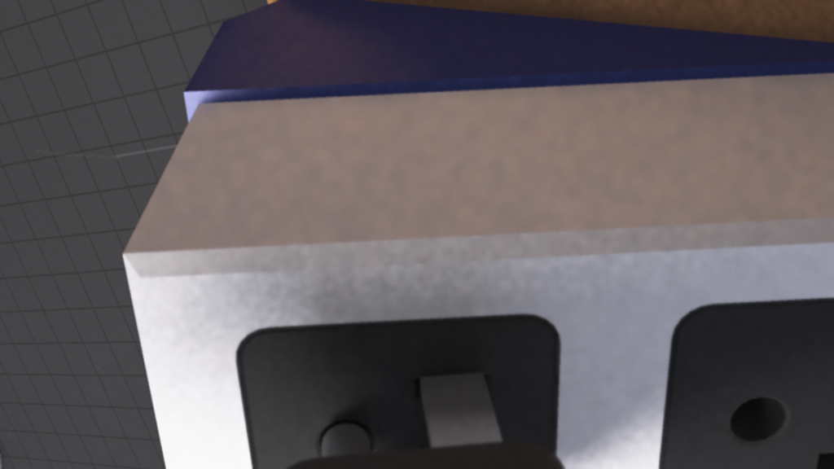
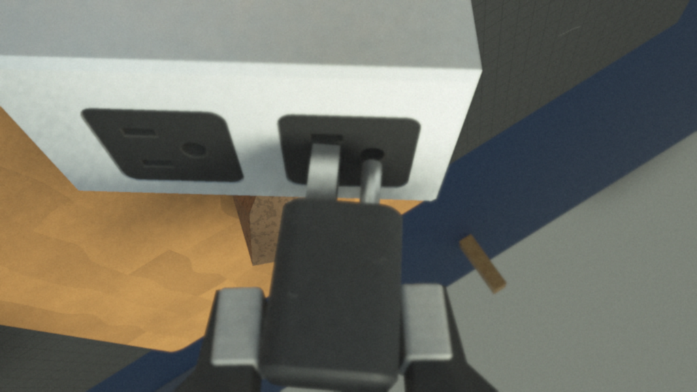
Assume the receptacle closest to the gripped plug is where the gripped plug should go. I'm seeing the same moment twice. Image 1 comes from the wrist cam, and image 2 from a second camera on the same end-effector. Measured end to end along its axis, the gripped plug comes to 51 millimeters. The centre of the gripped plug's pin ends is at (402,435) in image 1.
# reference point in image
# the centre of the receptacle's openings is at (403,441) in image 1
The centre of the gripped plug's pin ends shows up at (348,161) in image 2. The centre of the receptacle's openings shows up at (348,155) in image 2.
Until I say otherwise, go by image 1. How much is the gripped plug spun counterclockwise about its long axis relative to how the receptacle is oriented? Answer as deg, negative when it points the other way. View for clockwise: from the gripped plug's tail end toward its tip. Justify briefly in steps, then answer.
Across its tip, its midline runs from (322,441) to (482,428)
Matched to the receptacle, that would run from (322,442) to (482,427)
So it's rolled about 0°
Final answer: 0
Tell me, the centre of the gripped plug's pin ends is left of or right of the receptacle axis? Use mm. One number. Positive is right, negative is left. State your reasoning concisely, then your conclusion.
Tip at (402,435), receptacle at (403,441)
Gap along the axis ≈ 0.8 mm
Pushed straight in, it lands at (402,429)
Its miss has a component of 0.4 px left
Scale that way ≈ 9.65 px/mm
Offset = 0.4 / 9.65 = 0.0 mm
Final answer: 0.0
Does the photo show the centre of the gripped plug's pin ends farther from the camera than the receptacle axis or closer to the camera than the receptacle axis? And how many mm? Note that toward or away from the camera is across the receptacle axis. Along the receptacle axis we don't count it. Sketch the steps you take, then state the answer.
Image 1: tip at (402,435), receptacle at (403,441)
Image 2: tip at (348,161), receptacle at (348,155)
Let g be the gap along the axis, d the offset away from image 1's camera, and s the offset to the right in image 1
s ≈ 0.0 mm
In image 1 it looks -0.6 mm out along the axis: 0.64 g + 0.77 d = -0.6
In image 2 it looks 1.5 mm out along the axis: 0.82 g - 0.57 d - 0.01 s = 1.5
Solving: g = 0.8 mm, d = -1.5 mm
Final answer: 1.5 mm closer
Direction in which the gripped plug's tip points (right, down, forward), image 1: [-0.09, -0.42, 0.90]
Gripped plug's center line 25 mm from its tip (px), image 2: (339,257)
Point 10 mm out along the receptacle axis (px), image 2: (347,190)
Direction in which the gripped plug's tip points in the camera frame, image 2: [0.08, -0.88, 0.47]
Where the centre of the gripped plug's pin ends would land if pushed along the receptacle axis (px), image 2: (348,158)
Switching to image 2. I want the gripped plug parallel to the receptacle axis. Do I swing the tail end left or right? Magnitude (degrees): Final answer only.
3 deg right
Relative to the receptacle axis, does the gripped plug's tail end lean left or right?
Left
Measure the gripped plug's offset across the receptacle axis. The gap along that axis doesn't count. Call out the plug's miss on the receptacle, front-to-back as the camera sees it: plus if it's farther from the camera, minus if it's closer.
+1.5 mm
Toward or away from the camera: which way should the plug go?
Toward the camera
